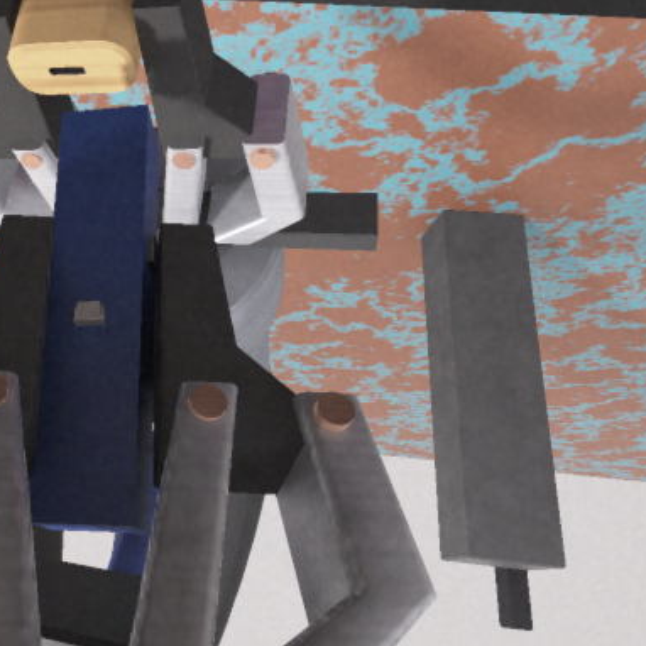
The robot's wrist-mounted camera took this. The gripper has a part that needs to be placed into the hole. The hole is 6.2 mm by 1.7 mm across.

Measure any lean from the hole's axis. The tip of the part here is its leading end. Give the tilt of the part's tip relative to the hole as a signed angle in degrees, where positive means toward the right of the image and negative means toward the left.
-6°
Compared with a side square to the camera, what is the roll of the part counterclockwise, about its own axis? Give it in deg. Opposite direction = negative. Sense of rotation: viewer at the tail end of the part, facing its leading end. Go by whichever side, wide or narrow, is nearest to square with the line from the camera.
14
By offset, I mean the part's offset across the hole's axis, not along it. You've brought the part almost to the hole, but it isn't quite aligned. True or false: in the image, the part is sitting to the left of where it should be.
False
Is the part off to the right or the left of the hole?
It's off to the right.
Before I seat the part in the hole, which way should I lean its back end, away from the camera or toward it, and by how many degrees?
Away from the camera, by 2 degrees.
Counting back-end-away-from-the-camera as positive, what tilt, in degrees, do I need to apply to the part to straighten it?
2 degrees
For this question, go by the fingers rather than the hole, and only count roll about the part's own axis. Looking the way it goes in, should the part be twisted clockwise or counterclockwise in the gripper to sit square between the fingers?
It should be twisted clockwise in the gripper.
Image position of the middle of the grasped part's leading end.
(113, 106)
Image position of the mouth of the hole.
(67, 71)
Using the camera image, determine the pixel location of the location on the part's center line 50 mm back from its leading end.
(98, 397)
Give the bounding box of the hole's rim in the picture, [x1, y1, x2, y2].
[49, 67, 84, 74]
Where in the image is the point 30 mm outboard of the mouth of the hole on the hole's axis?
(34, 227)
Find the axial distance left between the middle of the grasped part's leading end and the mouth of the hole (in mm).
5.3 mm
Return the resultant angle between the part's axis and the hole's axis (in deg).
6 degrees
